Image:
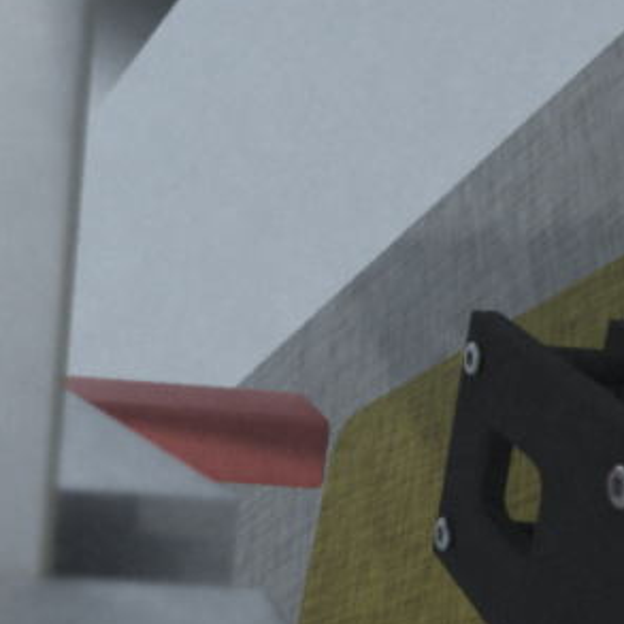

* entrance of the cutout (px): (505, 492)
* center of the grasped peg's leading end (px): (312, 439)
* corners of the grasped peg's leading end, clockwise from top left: (303, 393), (330, 422), (322, 488), (295, 455)
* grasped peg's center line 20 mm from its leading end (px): (171, 429)
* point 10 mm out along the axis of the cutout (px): (429, 488)
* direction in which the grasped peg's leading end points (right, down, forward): [1.00, 0.08, 0.03]
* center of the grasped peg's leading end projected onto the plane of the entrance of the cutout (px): (466, 449)
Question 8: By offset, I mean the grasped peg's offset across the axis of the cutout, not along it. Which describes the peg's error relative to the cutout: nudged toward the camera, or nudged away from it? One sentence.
It's nudged away from the camera.
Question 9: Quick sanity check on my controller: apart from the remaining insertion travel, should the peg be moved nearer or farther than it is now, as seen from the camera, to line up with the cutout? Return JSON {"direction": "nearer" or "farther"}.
{"direction": "nearer"}
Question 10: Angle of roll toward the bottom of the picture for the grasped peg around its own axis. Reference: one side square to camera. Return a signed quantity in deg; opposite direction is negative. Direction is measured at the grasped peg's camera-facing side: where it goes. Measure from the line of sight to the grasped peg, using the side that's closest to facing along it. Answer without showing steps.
17
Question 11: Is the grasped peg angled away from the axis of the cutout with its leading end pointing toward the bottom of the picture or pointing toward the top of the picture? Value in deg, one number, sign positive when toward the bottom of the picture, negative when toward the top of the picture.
1
